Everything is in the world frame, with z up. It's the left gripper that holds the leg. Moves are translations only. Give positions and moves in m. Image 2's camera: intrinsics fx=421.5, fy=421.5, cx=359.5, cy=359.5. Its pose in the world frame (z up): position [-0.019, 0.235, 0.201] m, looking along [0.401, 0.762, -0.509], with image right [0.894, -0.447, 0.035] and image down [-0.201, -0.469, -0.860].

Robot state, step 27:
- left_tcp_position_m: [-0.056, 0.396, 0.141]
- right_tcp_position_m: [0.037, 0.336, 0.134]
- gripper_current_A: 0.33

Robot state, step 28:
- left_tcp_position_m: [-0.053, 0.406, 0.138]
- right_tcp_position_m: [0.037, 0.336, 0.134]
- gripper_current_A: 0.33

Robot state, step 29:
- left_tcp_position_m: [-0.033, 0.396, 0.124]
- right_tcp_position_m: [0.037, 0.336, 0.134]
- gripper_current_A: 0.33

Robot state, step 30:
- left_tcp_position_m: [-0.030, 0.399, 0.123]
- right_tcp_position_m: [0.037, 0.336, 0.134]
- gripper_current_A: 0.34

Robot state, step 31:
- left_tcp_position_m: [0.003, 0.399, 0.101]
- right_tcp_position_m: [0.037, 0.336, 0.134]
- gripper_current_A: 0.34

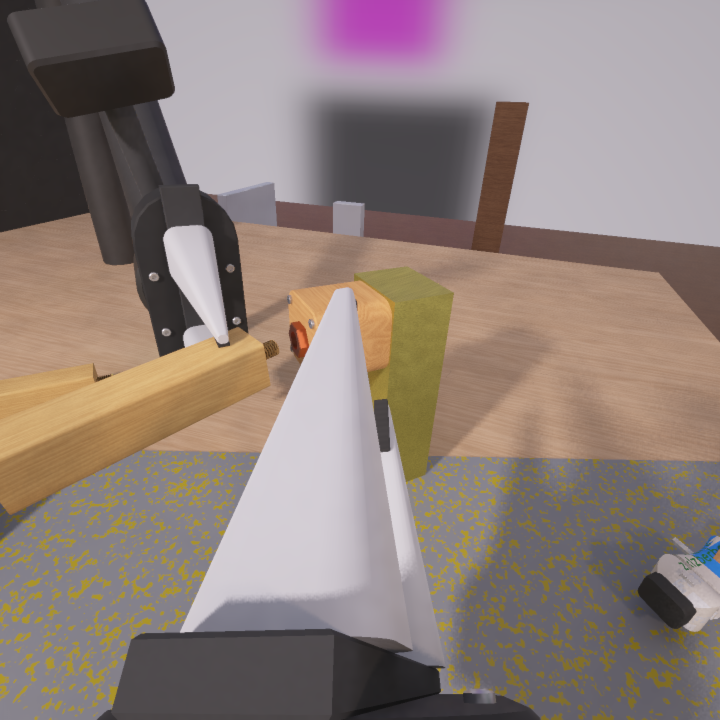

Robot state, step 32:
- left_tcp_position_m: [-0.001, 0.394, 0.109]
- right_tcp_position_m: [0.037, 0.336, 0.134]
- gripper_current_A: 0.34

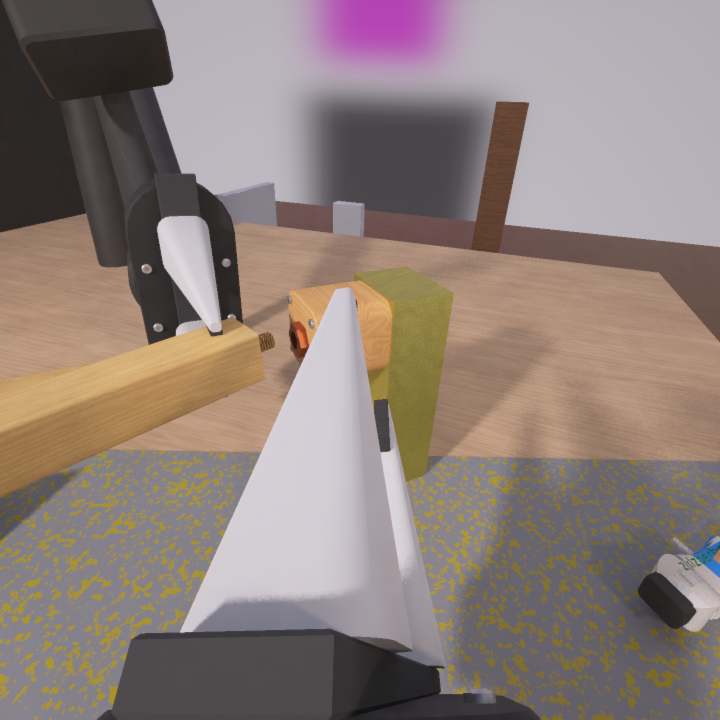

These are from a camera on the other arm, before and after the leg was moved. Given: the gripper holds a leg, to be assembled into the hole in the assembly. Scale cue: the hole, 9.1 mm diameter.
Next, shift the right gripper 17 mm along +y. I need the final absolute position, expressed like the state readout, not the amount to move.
[0.037, 0.353, 0.134]
